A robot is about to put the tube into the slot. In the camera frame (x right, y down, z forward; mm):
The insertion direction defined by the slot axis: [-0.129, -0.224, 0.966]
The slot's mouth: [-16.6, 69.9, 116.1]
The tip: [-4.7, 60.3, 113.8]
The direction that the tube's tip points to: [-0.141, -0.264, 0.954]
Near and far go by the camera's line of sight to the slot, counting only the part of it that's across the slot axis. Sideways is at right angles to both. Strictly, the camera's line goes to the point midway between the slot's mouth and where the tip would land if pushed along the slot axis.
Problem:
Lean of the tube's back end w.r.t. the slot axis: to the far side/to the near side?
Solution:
Far side
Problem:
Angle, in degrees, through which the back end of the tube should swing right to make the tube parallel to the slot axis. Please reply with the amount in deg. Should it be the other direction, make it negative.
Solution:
-1
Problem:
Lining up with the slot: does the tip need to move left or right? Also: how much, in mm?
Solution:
12.1 mm left
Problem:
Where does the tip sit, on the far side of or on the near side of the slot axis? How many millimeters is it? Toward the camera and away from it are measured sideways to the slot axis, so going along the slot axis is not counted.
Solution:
9.6 mm to the near side
